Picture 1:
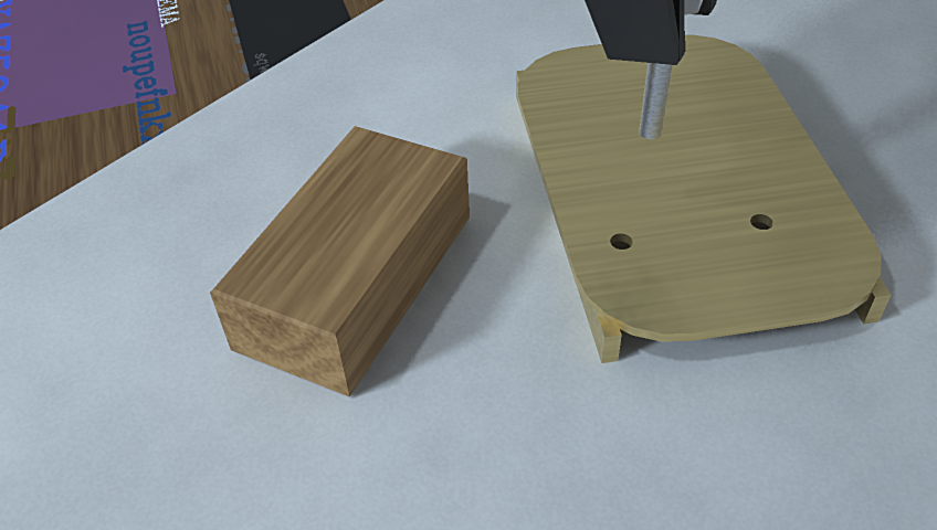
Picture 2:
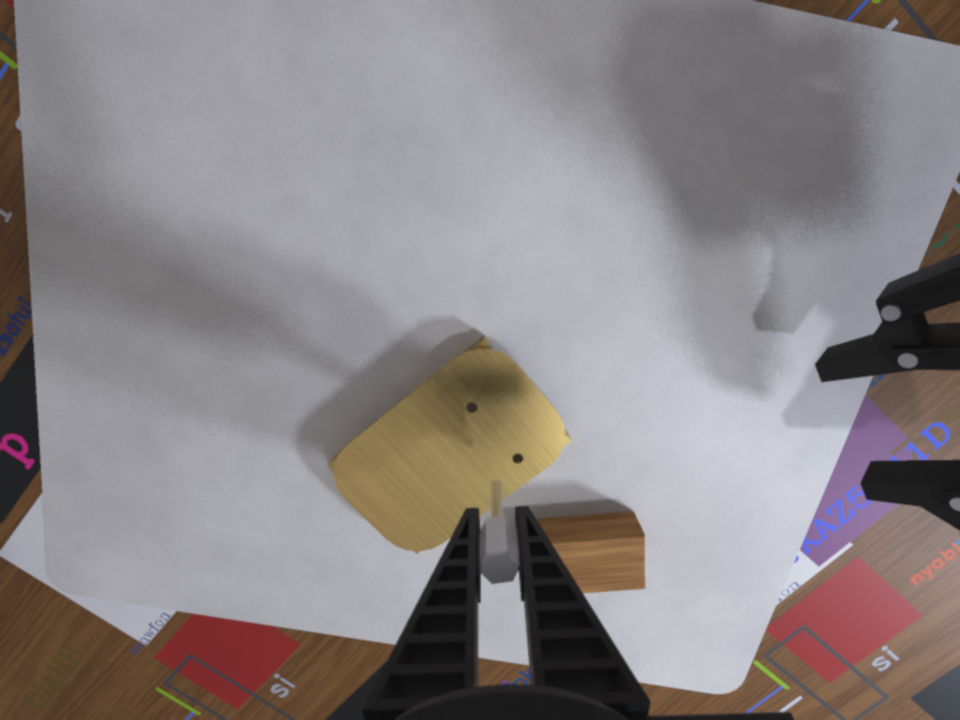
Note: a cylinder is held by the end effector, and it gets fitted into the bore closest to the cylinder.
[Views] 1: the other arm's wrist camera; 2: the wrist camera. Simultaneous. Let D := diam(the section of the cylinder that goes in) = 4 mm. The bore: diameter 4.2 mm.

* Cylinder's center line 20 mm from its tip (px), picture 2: (497, 518)

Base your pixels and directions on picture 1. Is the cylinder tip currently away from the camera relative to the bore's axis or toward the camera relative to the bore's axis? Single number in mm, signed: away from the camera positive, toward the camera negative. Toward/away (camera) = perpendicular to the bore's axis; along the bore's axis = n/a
8.4

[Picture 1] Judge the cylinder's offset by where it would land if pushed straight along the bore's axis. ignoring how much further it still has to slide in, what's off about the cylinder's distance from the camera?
it's too far
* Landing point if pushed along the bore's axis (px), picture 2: (494, 459)
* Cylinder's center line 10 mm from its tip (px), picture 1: (657, 85)
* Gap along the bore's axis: 19.6 mm

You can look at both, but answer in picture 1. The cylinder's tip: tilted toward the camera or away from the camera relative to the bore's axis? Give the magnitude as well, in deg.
0°
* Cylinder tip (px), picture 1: (650, 132)
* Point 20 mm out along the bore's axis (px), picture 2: (521, 485)
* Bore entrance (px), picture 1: (621, 241)
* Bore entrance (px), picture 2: (517, 458)
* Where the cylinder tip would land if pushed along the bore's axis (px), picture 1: (639, 212)
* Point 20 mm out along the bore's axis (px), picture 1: (631, 159)
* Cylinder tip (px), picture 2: (496, 485)
